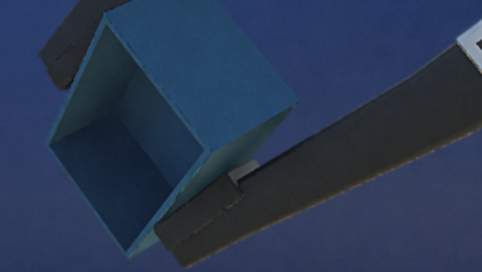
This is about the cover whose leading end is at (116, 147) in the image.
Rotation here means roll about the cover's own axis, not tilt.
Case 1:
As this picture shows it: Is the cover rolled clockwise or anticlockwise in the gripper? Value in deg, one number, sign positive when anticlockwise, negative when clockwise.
4
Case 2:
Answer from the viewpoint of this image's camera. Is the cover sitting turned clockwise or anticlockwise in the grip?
anticlockwise
